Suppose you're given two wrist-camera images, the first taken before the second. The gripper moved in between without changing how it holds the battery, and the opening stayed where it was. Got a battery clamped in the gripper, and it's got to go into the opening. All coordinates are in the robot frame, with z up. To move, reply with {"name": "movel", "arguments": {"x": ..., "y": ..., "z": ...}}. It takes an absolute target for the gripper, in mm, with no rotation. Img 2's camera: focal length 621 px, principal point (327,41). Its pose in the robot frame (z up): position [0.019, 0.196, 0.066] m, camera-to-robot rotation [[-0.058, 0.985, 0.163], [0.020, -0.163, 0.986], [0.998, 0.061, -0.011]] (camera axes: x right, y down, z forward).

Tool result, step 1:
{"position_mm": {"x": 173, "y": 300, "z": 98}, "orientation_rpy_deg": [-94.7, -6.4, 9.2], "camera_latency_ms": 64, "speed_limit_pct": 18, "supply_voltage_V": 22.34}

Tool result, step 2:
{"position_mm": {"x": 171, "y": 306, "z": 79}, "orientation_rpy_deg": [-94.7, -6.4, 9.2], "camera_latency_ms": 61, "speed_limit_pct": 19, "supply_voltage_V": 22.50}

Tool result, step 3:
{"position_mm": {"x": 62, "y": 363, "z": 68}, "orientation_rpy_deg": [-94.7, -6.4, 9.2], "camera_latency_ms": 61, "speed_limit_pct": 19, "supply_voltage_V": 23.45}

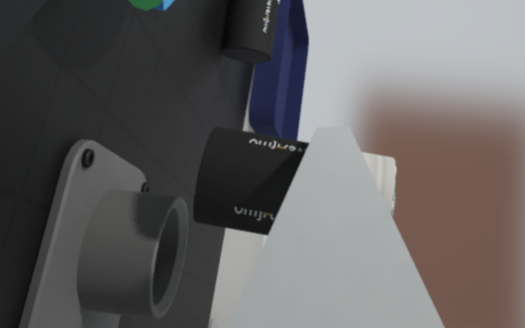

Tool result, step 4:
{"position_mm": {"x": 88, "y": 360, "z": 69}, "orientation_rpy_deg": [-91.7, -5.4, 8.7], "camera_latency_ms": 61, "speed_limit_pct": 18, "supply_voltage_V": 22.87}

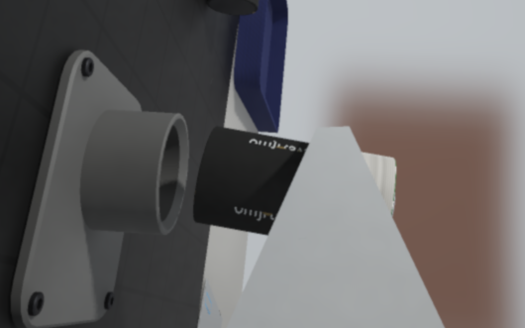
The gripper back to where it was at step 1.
{"name": "movel", "arguments": {"x": 173, "y": 300, "z": 98}}

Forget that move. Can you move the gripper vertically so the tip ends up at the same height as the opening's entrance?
{"name": "movel", "arguments": {"x": 88, "y": 360, "z": 59}}
